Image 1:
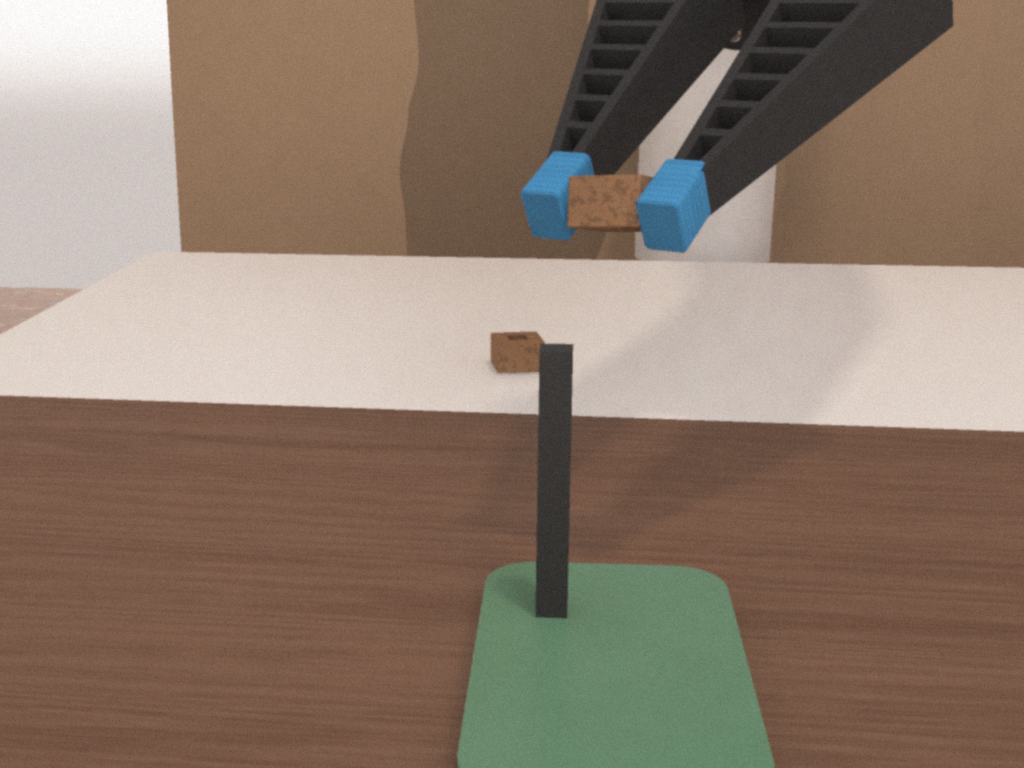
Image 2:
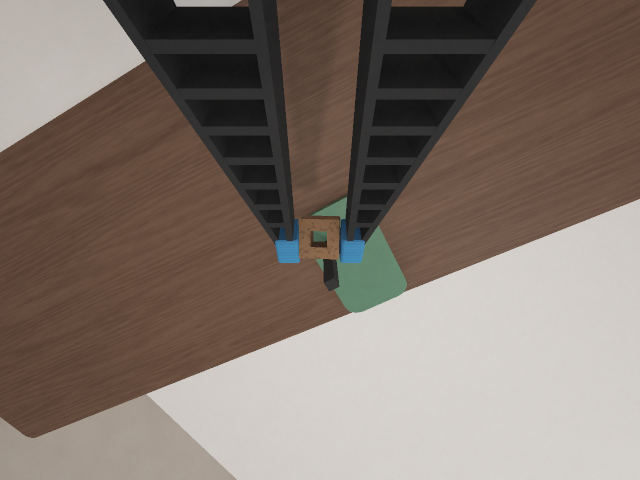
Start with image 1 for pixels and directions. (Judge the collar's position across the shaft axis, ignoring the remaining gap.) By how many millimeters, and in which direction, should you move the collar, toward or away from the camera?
35.3 mm toward the camera

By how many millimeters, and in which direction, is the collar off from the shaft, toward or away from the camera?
35.3 mm away from the camera

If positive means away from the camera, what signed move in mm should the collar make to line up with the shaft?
-35.3 mm

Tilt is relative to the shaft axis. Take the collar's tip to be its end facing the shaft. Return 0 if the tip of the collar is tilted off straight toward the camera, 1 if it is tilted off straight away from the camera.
0

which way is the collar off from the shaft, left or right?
right

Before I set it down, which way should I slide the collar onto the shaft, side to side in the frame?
Left

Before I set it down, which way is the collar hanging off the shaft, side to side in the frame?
Right
